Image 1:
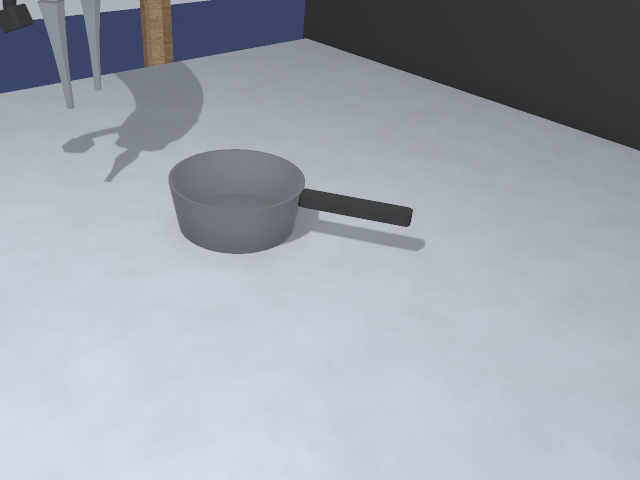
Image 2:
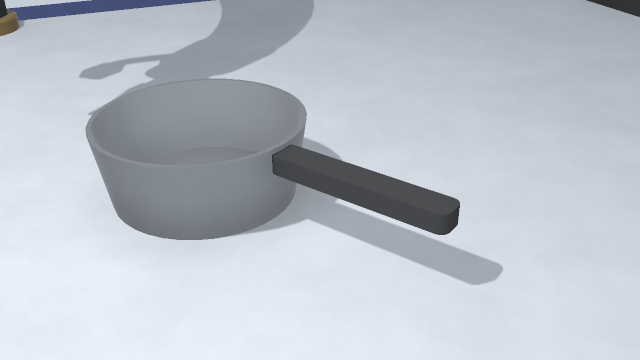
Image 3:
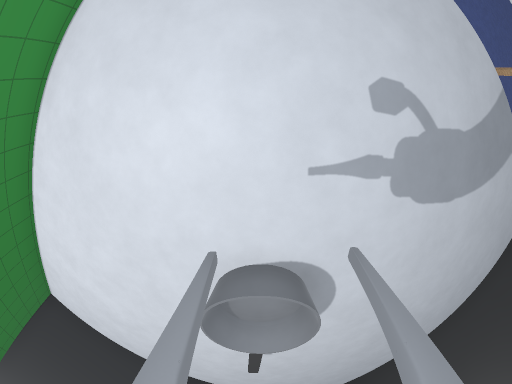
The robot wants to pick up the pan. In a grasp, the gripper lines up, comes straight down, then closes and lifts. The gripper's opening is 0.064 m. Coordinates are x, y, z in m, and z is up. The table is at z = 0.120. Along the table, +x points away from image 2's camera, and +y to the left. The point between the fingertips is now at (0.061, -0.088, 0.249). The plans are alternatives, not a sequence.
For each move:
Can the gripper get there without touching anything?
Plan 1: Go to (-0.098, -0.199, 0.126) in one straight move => No
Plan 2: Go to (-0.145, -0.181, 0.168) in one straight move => No
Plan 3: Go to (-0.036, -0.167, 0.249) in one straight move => Yes
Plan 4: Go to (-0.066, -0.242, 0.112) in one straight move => No
